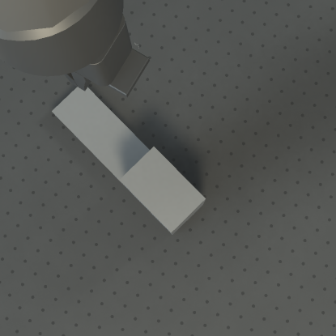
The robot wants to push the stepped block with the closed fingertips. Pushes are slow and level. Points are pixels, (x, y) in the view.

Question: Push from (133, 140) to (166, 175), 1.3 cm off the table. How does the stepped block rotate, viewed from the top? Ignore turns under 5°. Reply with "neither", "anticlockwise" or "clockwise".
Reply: clockwise
